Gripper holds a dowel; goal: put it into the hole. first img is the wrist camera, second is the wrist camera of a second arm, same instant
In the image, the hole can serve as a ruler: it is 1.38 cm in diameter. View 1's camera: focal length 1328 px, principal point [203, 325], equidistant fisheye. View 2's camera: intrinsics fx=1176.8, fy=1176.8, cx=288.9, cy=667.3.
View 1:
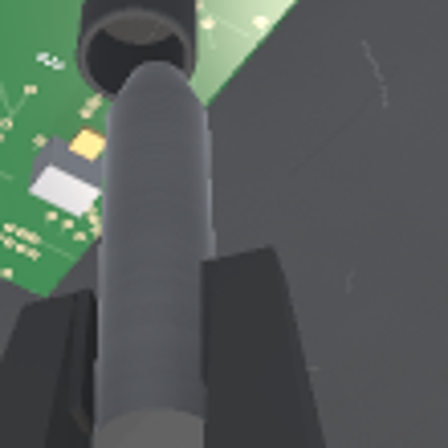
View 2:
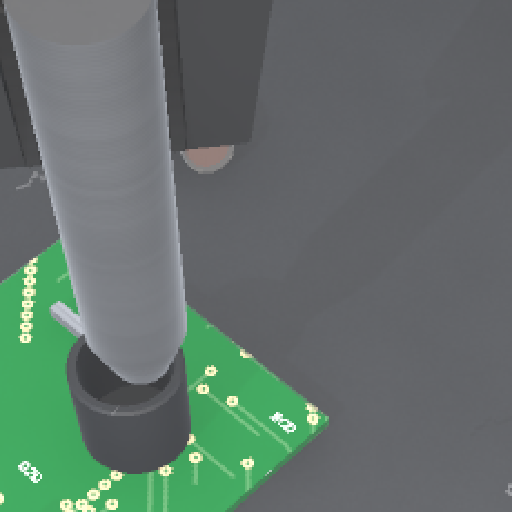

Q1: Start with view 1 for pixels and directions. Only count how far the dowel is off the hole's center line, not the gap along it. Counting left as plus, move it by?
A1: 3.1 mm

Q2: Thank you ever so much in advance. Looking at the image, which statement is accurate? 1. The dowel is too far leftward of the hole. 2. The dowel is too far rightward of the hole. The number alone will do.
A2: 2

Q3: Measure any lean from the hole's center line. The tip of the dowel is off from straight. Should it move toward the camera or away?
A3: away

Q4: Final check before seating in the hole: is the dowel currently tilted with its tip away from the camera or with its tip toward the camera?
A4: It is tilted with its tip 4° toward the camera.

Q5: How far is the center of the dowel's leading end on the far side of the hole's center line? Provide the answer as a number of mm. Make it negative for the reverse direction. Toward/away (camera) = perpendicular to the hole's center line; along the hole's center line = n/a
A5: 1.2

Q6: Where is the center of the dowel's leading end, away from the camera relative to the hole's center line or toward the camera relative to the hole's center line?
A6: Away

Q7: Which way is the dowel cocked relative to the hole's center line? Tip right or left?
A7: Left
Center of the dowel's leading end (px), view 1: [157, 83]
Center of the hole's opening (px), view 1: [136, 59]
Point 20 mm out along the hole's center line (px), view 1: [129, 148]
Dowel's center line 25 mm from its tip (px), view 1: [157, 214]
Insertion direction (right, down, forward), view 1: [0.00, -0.72, 0.70]
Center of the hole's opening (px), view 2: [125, 364]
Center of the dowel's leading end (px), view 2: [141, 358]
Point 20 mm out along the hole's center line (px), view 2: [106, 264]
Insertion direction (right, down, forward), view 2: [-0.01, 0.38, 0.92]
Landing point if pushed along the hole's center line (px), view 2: [143, 376]
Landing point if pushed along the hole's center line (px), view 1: [157, 67]

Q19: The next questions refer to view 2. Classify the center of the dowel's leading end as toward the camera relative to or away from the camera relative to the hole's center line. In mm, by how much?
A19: Toward, 2.4 mm
